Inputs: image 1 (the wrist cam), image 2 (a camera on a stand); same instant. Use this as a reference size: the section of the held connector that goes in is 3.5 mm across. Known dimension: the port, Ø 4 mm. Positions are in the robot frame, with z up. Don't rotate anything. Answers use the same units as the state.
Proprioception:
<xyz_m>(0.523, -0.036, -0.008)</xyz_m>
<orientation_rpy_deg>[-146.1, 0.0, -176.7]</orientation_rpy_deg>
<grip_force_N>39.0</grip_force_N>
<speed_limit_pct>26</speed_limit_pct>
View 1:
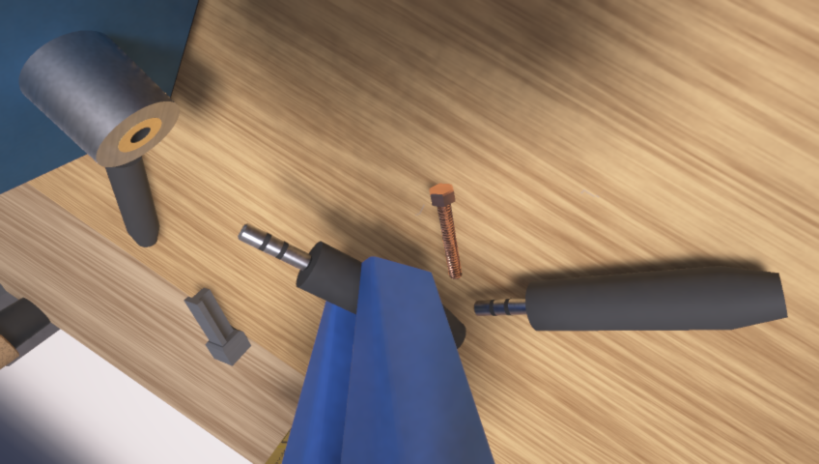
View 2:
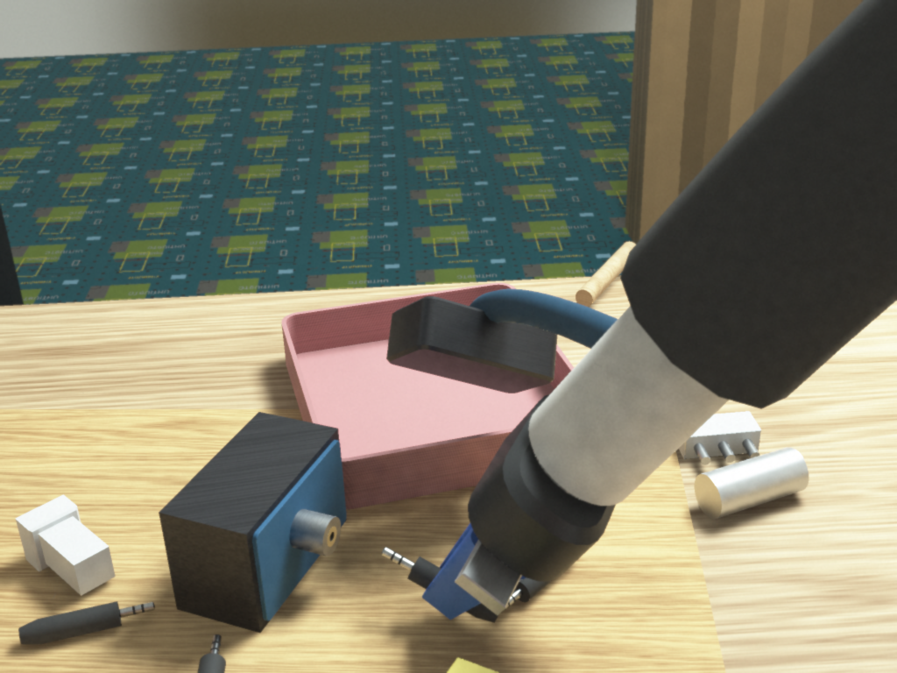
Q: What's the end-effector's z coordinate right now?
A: -0.008
